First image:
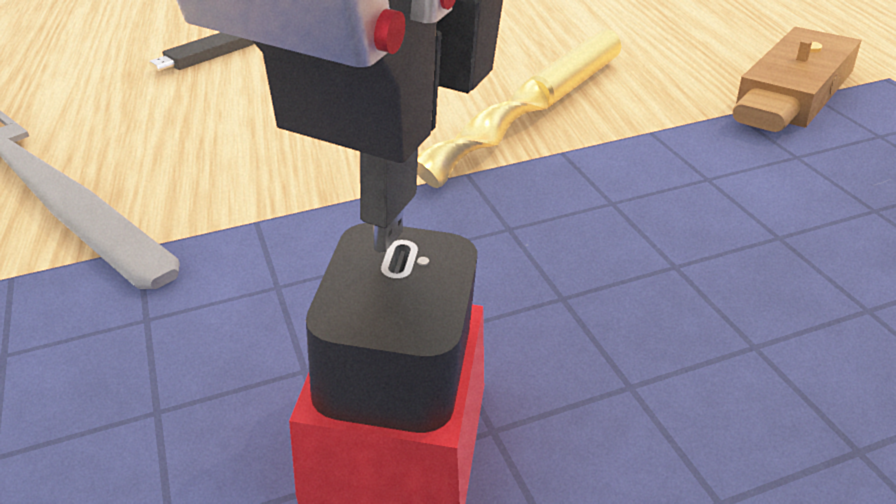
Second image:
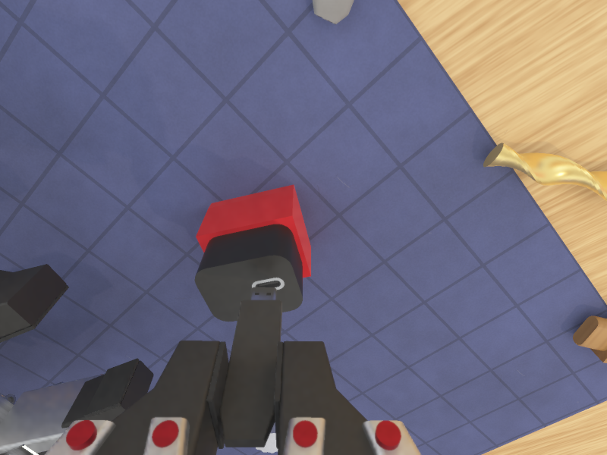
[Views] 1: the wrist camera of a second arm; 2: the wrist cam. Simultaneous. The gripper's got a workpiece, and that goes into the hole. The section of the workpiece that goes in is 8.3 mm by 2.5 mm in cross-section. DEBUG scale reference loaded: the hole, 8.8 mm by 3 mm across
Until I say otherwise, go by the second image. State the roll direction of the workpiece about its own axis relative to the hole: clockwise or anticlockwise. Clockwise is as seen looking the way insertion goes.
Clockwise

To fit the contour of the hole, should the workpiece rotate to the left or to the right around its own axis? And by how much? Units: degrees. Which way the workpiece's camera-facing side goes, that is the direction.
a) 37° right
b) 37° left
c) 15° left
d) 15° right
c

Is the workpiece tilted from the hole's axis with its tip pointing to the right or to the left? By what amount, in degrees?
0°

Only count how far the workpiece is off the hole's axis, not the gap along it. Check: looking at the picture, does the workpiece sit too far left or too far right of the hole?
Too far left

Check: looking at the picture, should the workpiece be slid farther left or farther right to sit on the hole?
Farther right

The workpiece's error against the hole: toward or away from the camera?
Toward

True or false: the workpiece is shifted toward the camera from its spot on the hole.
True
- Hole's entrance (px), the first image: [399, 258]
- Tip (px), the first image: [388, 240]
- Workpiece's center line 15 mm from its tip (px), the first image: [389, 167]
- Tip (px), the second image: [263, 289]
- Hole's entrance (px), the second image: [268, 285]
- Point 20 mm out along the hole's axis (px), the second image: [262, 332]
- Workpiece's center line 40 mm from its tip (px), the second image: [248, 412]
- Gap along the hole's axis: 4.1 mm
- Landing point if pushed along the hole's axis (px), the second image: [265, 281]
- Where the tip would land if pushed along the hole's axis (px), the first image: [388, 258]
